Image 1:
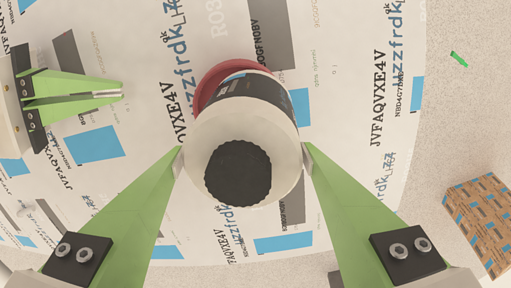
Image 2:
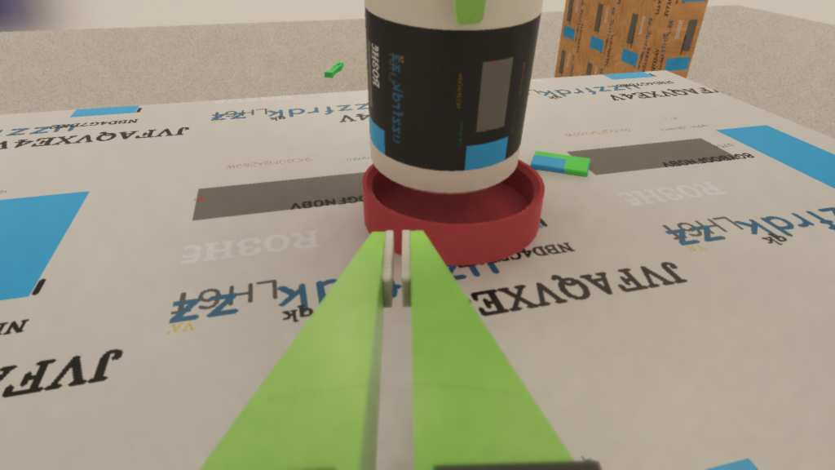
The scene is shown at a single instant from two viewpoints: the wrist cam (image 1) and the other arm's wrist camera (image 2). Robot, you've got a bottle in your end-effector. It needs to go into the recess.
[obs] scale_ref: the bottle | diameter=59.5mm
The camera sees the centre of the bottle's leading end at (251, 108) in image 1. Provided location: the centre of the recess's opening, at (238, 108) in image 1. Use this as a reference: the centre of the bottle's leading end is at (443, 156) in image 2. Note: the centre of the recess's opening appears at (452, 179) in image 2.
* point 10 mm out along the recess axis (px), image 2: (453, 156)
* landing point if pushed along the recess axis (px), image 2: (443, 169)
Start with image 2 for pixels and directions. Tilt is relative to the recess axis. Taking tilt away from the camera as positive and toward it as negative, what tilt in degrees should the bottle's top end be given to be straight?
+6°
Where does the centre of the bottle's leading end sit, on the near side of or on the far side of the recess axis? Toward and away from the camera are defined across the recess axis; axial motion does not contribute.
far side
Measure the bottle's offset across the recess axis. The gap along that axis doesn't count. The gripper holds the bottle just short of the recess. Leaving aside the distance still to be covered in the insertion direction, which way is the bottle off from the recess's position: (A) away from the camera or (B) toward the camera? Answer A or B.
A
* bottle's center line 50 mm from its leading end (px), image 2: (451, 30)
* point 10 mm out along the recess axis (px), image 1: (238, 114)
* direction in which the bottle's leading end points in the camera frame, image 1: [0.08, -0.51, 0.86]
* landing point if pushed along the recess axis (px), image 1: (251, 105)
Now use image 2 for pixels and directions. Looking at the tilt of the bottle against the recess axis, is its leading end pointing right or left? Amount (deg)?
left, 1 degree
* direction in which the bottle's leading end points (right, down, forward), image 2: [-0.02, 0.79, 0.61]
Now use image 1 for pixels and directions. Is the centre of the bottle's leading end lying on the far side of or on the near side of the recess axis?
near side
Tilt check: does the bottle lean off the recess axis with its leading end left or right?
right
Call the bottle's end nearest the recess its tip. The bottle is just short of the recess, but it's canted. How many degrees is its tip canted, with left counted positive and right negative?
-6°
